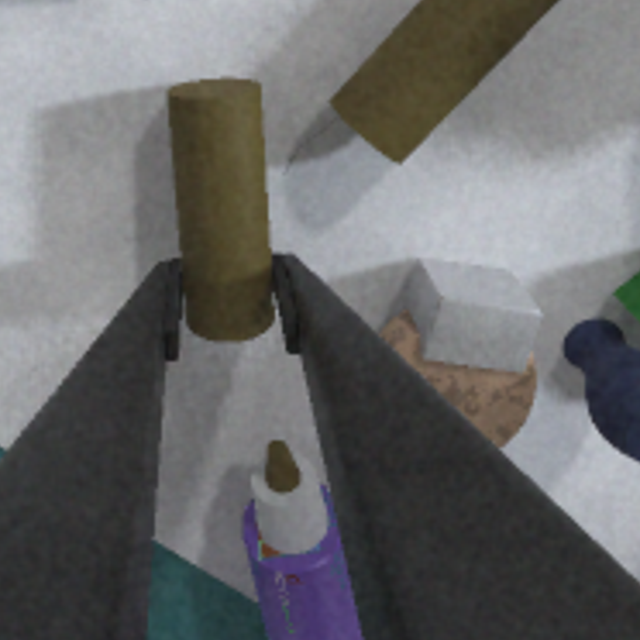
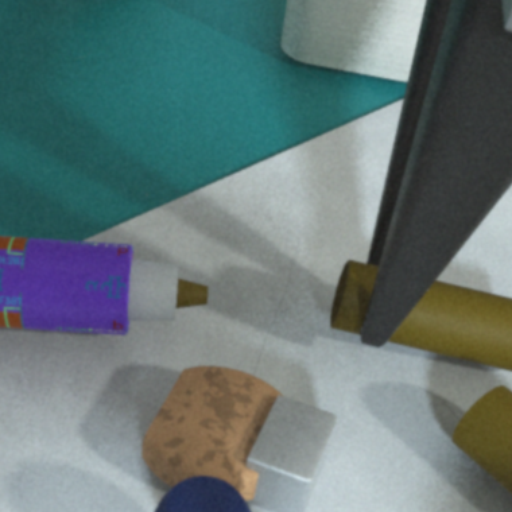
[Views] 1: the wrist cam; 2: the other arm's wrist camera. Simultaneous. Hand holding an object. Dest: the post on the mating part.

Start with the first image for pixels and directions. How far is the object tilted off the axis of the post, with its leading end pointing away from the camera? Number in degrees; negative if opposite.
-6
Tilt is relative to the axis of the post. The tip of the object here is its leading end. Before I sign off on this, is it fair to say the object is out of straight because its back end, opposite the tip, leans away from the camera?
Yes
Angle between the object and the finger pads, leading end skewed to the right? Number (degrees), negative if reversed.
0
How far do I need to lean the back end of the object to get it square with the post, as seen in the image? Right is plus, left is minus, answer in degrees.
-8°
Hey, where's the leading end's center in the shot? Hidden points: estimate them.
[230, 318]
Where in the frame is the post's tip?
[276, 448]
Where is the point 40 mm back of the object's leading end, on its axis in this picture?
[216, 122]
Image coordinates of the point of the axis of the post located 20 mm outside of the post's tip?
[259, 369]
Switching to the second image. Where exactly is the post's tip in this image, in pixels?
[207, 295]
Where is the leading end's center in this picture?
[339, 293]
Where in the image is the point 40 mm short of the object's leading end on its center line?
[495, 331]
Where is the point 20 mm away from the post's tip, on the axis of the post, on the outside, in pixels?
[287, 300]
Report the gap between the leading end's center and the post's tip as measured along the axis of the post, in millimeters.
33 mm
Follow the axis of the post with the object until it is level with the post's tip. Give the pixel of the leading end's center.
[207, 285]
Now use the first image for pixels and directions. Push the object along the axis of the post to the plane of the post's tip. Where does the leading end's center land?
[260, 452]
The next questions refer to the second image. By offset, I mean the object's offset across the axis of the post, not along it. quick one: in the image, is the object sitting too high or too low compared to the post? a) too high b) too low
a
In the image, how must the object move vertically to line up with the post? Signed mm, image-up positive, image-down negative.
-3 mm
